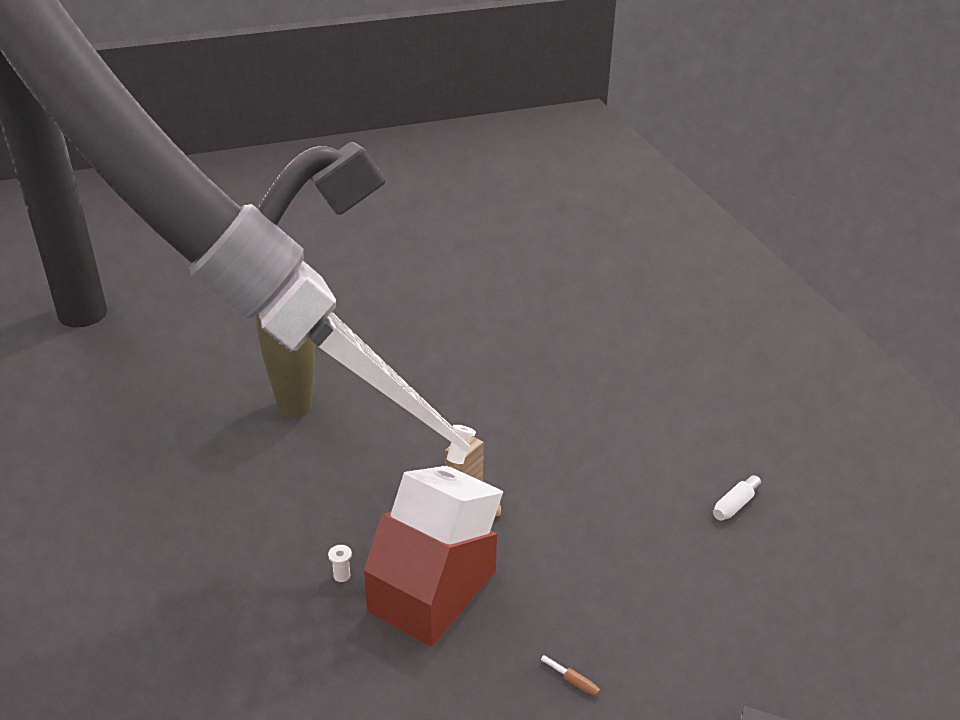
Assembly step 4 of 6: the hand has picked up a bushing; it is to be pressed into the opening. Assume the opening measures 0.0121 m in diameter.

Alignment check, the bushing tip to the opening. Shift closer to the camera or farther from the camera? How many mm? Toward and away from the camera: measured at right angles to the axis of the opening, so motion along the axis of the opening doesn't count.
Unclear from this view: probably between 6 mm closer and 6 mm farther. I'd look again from closer, or from another side.

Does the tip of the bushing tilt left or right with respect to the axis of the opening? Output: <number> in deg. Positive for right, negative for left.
2

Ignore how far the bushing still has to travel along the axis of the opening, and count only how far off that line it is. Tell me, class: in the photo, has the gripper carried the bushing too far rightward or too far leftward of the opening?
It has carried it too far rightward.

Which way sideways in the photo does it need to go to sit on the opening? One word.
left
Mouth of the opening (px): x=445, y=474
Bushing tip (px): x=455, y=460
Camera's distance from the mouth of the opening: 66.1 cm
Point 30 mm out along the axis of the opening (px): x=460, y=429
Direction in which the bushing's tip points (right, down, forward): [-0.28, 0.95, 0.16]
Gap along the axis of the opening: 11 mm
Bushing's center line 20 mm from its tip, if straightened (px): x=464, y=430
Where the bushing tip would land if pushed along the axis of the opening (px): x=449, y=476
